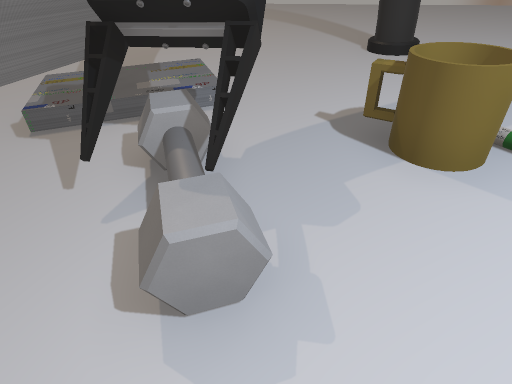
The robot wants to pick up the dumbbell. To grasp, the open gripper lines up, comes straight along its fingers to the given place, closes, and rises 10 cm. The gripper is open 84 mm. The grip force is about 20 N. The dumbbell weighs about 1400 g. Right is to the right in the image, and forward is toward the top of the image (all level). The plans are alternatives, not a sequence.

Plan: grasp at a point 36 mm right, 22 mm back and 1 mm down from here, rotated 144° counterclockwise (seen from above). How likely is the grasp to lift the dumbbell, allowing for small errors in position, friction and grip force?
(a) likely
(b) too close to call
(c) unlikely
c

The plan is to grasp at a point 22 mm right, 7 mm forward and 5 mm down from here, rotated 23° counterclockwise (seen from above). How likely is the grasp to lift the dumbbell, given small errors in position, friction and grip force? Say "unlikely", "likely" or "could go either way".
could go either way
